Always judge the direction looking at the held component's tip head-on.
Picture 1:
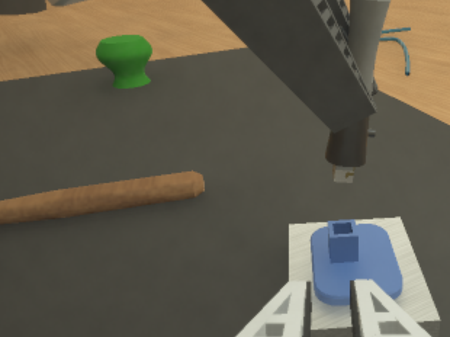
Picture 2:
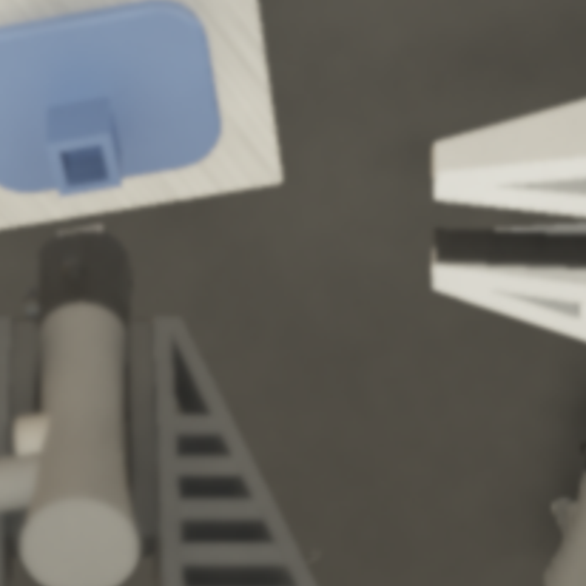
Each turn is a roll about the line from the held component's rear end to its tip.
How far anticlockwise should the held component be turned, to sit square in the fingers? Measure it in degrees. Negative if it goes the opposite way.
11.3

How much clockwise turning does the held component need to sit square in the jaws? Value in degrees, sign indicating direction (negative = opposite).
-11.3
